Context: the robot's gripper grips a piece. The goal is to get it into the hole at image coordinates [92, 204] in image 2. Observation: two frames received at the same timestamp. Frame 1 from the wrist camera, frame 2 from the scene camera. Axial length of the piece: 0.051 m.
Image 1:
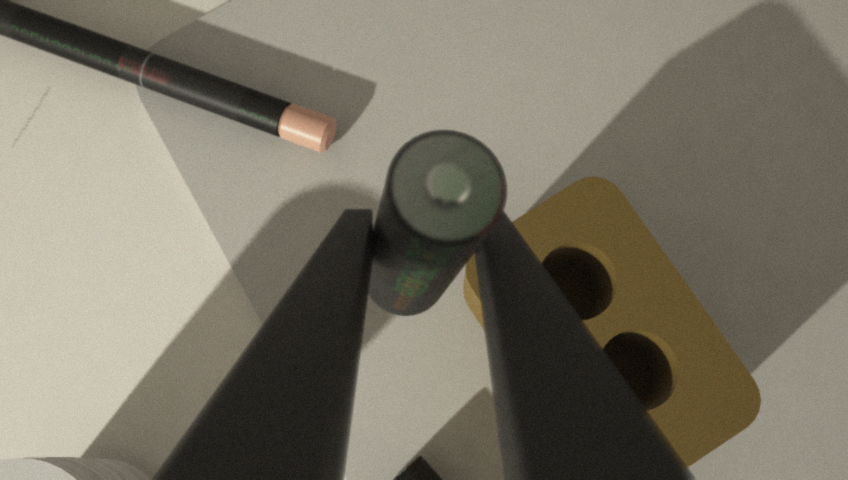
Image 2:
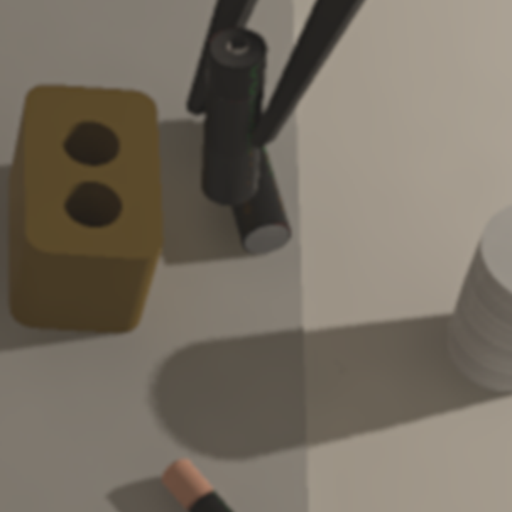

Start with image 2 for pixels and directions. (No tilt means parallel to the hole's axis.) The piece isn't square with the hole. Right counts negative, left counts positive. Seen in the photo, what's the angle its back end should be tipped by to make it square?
-9°

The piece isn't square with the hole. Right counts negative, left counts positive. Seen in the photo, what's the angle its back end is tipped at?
9°

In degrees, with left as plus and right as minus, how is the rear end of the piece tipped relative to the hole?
+9°

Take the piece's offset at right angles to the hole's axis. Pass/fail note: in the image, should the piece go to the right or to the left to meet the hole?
To the left

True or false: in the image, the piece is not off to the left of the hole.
True

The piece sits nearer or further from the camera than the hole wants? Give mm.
Nearer, 7.7 mm.

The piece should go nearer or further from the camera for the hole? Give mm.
Further, 7.7 mm.

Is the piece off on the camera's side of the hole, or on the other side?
the camera's side
